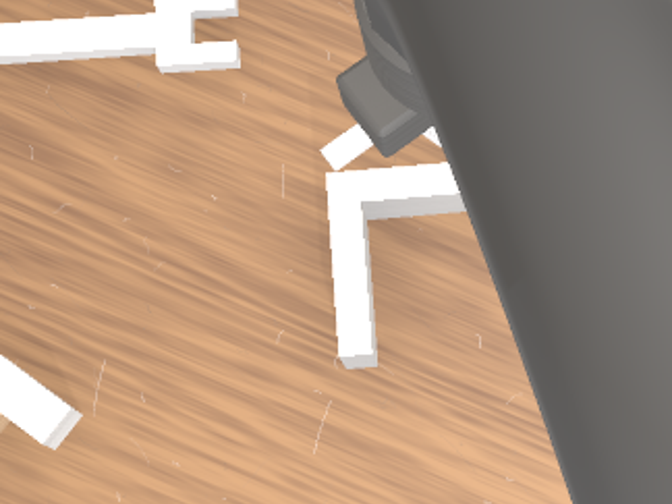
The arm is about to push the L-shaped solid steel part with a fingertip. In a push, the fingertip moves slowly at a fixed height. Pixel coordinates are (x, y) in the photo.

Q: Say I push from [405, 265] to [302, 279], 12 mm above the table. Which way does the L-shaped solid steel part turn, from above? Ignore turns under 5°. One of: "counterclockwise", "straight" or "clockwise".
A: clockwise
